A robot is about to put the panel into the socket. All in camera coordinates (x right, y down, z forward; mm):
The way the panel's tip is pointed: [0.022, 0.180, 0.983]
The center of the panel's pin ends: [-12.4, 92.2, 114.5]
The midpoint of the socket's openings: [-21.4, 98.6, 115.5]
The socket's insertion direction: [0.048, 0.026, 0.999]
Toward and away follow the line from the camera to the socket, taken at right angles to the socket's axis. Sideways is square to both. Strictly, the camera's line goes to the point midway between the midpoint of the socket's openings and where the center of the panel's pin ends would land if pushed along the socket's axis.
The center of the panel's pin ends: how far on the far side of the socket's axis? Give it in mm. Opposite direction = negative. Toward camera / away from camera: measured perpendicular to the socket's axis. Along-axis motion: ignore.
-8.4

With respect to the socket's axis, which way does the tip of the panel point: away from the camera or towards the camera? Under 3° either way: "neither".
Away

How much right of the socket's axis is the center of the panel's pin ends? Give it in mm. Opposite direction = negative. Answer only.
+7.3
